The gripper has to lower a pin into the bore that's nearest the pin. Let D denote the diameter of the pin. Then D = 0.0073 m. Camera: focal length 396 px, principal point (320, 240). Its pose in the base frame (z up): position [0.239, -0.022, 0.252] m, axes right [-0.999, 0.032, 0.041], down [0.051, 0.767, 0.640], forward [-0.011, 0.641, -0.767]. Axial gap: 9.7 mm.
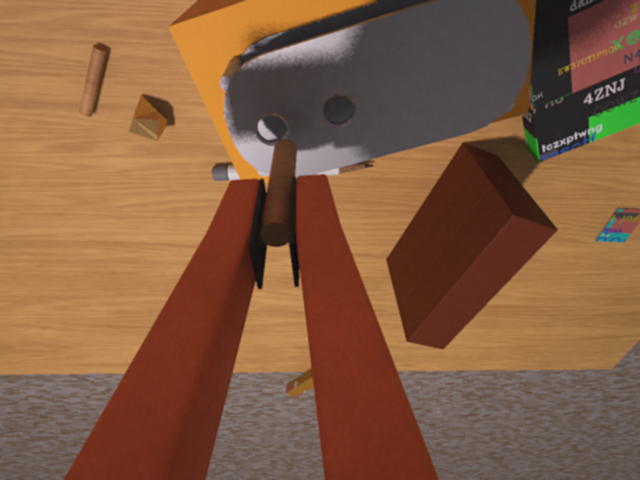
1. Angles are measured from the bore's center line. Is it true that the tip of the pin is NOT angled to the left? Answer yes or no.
yes
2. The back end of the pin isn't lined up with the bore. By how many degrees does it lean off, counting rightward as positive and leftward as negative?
-2°
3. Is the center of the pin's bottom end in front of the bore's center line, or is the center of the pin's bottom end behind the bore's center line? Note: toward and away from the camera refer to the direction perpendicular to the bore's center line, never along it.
behind
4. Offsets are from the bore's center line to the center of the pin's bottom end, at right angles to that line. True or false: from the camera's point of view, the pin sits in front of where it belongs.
False
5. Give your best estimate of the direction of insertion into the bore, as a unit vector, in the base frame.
[0.00, 0.00, -1.00]
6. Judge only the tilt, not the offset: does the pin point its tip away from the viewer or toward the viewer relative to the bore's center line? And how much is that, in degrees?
away, 1°
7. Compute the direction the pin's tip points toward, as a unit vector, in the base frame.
[-0.03, 0.02, -1.00]
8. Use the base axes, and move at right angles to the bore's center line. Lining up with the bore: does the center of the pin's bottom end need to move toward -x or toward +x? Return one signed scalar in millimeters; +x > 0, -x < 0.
4.5
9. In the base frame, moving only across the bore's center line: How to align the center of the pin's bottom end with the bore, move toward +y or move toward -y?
-y
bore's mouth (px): (272, 130)
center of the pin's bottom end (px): (285, 149)
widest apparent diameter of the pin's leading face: 23 px
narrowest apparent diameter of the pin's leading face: 21 px
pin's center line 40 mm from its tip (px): (276, 224)
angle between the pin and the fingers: 1°
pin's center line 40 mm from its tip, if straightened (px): (281, 226)
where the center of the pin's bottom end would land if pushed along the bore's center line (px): (286, 136)
